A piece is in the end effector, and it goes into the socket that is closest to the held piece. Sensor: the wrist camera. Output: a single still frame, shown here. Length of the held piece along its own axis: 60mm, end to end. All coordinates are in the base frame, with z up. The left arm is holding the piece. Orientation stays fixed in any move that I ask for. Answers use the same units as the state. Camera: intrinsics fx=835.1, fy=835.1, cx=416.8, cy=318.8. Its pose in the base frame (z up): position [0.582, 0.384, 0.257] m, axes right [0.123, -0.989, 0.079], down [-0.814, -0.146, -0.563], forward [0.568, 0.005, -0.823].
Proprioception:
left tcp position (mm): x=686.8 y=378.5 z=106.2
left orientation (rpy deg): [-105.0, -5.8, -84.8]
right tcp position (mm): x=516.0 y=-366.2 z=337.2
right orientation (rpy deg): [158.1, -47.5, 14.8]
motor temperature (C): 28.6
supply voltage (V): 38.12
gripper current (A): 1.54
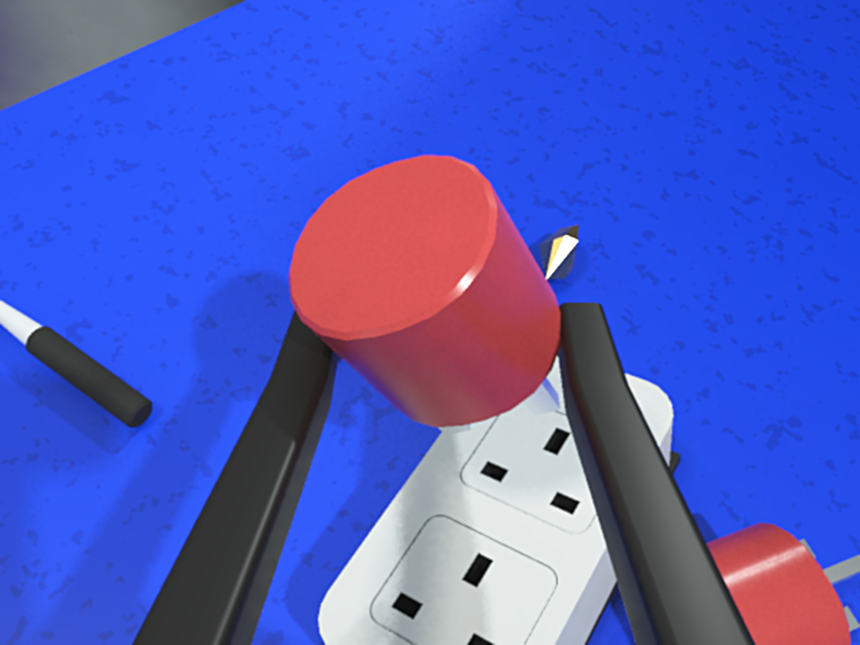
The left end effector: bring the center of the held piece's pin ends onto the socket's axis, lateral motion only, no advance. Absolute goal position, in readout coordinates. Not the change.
x=693.3 y=370.6 z=107.5
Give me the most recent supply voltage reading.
38.12 V
